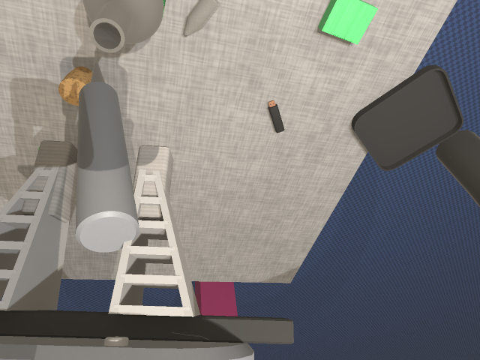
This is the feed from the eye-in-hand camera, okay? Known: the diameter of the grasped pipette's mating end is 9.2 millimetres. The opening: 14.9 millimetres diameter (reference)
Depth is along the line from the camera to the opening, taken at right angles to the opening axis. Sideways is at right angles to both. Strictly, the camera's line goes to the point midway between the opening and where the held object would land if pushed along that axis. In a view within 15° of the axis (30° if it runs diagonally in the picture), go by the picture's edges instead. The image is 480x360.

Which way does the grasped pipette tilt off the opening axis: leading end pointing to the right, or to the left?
Left

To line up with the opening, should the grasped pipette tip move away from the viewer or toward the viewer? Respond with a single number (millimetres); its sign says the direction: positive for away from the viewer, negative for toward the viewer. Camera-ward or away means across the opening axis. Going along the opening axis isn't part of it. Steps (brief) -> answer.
Leading end at [96, 64], opening at [107, 36]
Gap along the axis ≈ 32.9 mm
Pushed straight in, it lands at [107, 41]
Its miss has a component of 4.6 px away from the viewer
Scale that way ≈ 1.62 px/mm
Offset = 4.6 / 1.62 = 2.8 mm
So: -2.8
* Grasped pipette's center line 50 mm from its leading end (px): [100, 112]
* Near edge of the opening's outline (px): [112, 25]
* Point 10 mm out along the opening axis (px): [104, 42]
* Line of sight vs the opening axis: 22°
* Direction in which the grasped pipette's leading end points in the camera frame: [-0.33, -0.63, 0.70]
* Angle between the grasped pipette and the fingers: 34°
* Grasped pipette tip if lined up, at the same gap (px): [95, 58]
